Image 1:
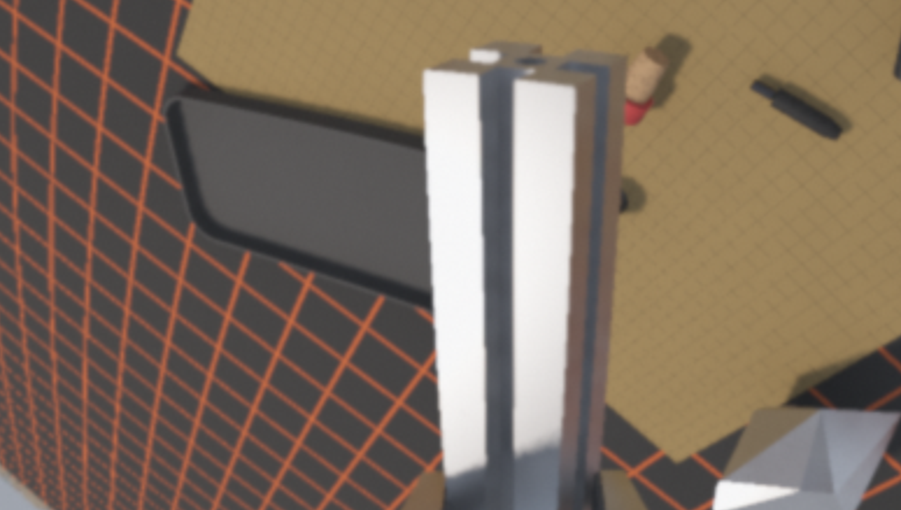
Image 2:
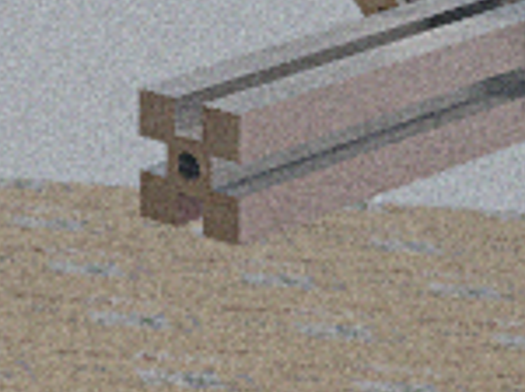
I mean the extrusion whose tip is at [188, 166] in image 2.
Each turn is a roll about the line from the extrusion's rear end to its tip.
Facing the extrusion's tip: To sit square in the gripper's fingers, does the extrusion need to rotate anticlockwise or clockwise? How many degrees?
25 degrees anticlockwise
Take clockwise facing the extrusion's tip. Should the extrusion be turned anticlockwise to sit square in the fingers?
Yes
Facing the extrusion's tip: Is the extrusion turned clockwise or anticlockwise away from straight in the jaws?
Clockwise
